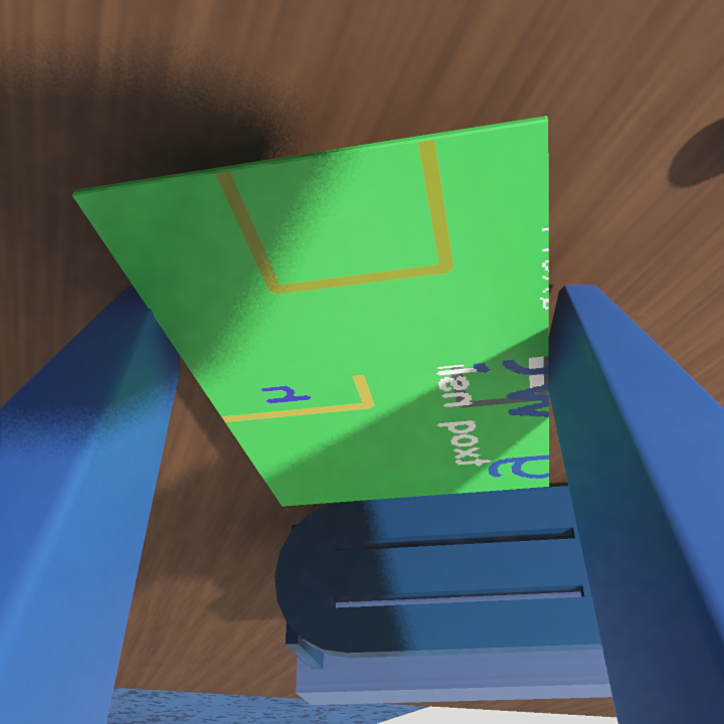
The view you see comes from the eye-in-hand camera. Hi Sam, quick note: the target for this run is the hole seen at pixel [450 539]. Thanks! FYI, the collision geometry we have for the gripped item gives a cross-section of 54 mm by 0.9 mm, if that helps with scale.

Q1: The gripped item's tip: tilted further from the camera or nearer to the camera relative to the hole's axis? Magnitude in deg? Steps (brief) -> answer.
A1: If it were straight, the gripped item would be seen about 23° from end-on
It's seen about 27° from end-on
Its back end leans 27 - 23 = 4° further from the camera, so its tip points nearer to the camera
Answer: Nearer, 4°

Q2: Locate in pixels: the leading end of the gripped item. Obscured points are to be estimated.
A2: [411, 495]

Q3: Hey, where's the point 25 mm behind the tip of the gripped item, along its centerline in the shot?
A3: [390, 433]

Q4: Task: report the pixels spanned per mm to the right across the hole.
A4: 4.3

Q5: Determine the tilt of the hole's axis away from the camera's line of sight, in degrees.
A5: 20°

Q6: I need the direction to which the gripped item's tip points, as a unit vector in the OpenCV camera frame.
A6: [0.20, 0.57, 0.79]

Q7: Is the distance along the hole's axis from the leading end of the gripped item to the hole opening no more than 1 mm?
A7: No

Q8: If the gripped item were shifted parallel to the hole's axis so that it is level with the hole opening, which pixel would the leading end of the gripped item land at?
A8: [423, 542]
